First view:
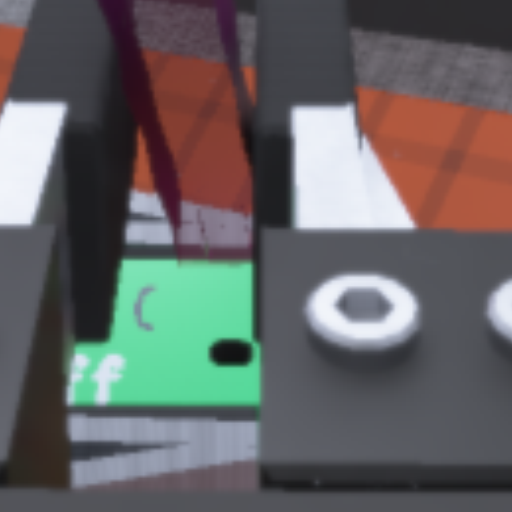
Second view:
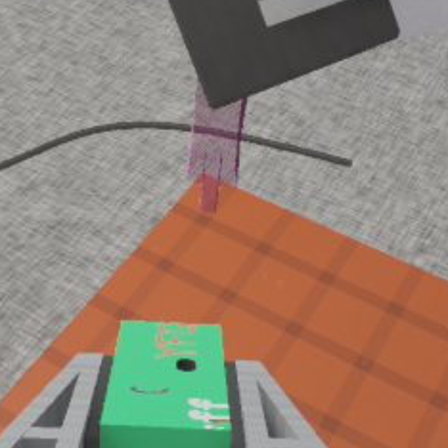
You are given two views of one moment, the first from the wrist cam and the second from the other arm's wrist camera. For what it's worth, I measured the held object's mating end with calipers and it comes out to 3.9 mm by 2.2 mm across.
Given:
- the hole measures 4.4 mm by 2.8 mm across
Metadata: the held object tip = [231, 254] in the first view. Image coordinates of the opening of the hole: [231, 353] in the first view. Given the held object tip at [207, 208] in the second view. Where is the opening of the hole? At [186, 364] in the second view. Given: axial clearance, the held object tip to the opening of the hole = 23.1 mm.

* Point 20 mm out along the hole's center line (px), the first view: [229, 254]
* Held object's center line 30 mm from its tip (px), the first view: [183, 60]
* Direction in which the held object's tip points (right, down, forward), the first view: [0.09, 0.57, 0.82]
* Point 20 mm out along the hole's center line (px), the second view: [194, 229]
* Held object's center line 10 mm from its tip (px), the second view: [215, 138]
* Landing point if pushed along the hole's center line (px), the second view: [198, 365]
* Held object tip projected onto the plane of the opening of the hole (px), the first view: [232, 369]
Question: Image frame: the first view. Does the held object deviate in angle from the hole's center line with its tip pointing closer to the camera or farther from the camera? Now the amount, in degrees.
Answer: Farther, 2.2°
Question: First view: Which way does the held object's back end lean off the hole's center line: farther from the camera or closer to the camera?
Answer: Closer
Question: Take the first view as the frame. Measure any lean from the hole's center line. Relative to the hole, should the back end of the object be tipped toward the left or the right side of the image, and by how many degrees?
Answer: Toward the right side, 6.1 degrees
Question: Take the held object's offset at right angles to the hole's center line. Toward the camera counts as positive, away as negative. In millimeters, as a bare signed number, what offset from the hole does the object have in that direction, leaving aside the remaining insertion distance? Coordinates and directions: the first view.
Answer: 2
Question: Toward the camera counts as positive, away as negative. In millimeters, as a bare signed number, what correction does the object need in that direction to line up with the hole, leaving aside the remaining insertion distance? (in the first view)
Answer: -2
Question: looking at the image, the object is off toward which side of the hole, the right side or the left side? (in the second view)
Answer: the right side
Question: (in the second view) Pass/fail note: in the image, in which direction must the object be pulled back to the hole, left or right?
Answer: Left
